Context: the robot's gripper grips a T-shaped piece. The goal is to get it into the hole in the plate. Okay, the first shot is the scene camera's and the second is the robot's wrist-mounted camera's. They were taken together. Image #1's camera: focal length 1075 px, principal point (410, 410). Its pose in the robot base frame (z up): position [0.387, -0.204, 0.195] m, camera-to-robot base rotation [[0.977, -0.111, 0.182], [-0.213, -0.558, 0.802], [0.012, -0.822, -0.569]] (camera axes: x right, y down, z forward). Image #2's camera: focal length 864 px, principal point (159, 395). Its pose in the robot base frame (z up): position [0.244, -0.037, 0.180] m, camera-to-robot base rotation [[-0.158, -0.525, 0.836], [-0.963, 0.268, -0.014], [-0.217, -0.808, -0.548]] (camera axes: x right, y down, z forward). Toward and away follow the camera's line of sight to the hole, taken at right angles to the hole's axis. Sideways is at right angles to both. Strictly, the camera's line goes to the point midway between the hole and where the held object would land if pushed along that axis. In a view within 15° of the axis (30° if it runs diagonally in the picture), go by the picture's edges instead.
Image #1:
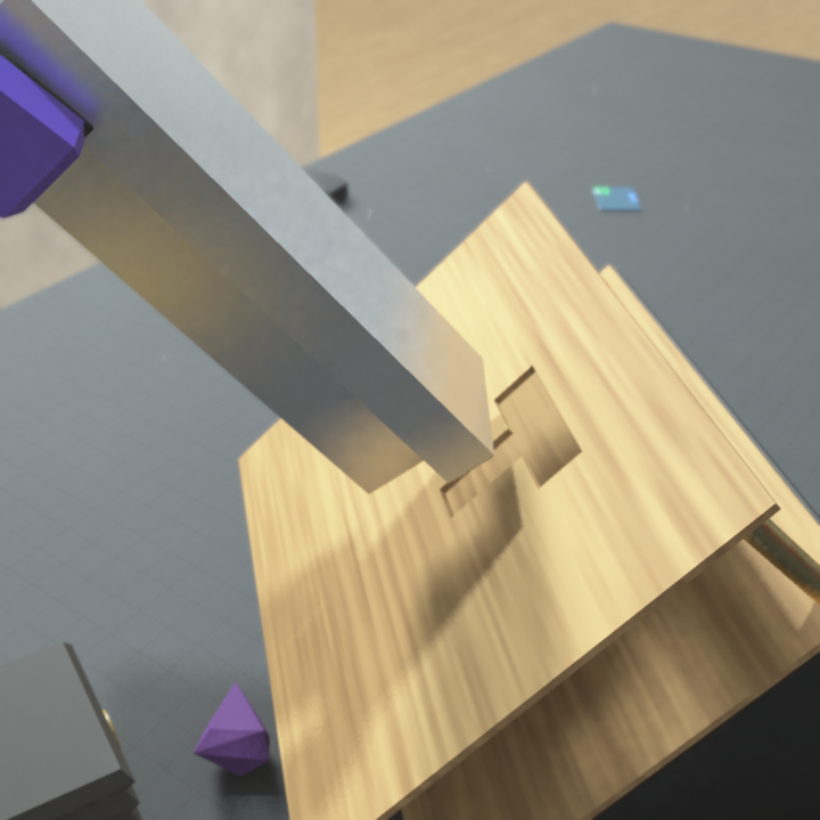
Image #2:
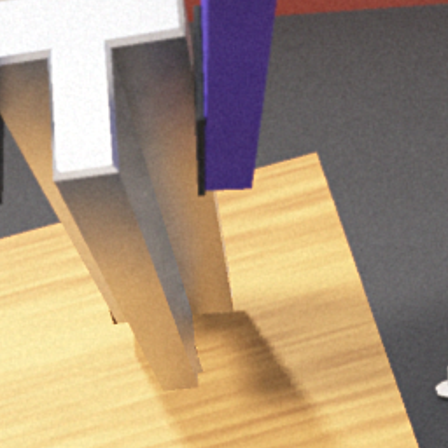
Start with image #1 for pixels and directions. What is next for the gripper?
Swing the T-shaped piece's rear end 6° toward the bottom of the picture and 3° nearer to the camera, pivoting on its tip. Roll it 11° anticlockwise, as seen from its rear end. Move the T-shaped piece 6.4 mm toward the top of the picture and 2.2 mm nearer to the camera. Then guide it straight in.
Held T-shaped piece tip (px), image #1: (429, 445)
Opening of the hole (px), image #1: (499, 455)
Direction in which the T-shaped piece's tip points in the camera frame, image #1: [0.63, 0.60, 0.49]
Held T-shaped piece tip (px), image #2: (176, 334)
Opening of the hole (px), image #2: (171, 324)
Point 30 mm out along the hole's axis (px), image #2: (167, 285)
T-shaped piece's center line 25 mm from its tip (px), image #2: (162, 296)
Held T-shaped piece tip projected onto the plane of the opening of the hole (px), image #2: (178, 348)
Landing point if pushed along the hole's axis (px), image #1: (473, 477)
